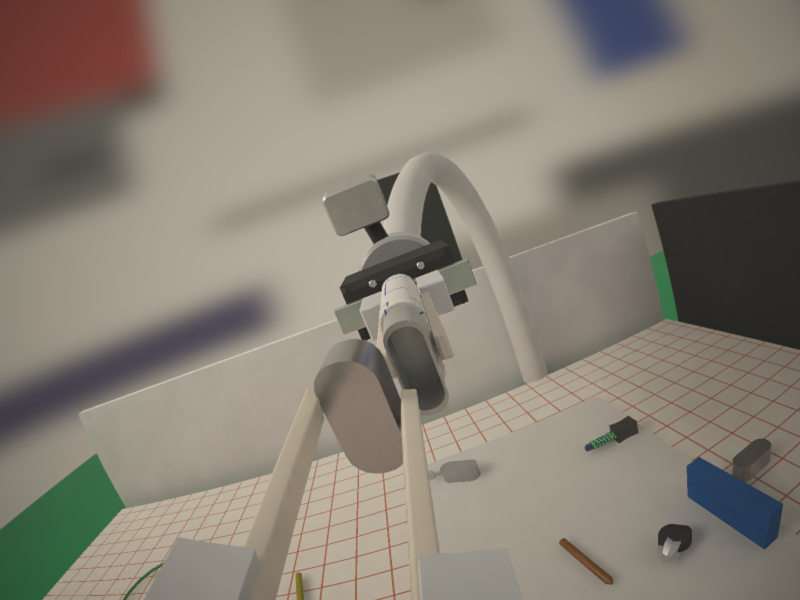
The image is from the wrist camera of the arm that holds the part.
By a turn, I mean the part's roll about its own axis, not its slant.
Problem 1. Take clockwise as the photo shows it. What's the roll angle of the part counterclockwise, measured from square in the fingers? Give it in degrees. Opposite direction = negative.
19
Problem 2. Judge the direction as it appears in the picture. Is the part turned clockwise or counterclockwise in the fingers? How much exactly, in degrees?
counterclockwise, 19°
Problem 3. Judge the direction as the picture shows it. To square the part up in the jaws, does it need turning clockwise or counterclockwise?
clockwise
